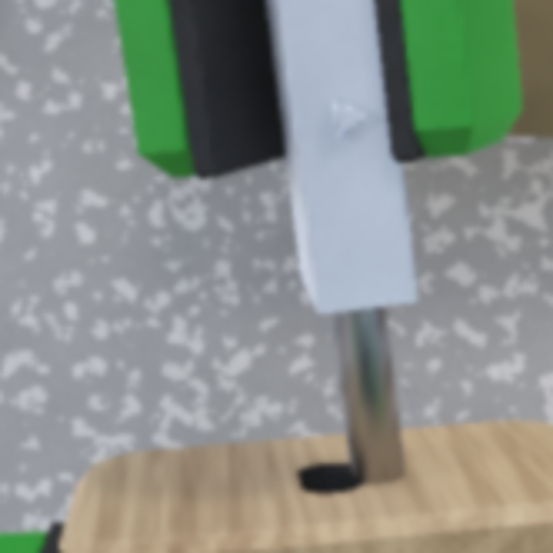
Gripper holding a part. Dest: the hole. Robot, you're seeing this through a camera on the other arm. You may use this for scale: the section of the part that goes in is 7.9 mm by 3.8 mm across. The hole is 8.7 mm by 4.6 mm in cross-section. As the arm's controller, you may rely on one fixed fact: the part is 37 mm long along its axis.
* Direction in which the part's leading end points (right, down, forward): [0.10, 0.96, 0.27]
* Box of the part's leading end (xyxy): [350, 456, 406, 485]

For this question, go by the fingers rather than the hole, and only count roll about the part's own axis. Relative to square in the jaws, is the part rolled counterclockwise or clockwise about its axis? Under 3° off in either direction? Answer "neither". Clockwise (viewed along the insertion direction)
Counterclockwise

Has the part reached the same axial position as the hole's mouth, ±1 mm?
Yes
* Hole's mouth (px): (329, 477)
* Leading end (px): (377, 470)
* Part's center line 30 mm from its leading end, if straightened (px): (352, 56)
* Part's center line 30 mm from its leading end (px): (327, 58)
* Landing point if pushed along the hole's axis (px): (377, 473)
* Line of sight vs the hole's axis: 75°

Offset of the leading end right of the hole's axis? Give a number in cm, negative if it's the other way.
0.36
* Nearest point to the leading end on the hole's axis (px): (329, 474)
